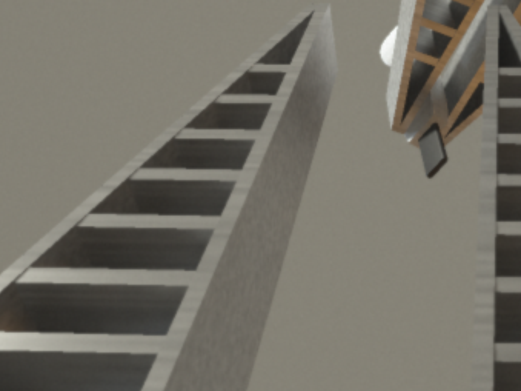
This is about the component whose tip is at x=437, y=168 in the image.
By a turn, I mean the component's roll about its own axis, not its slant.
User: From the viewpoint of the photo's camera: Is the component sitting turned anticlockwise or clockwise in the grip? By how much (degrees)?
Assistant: clockwise, 13 degrees
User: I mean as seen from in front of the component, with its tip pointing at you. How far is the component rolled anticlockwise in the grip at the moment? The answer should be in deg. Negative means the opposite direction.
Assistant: -13
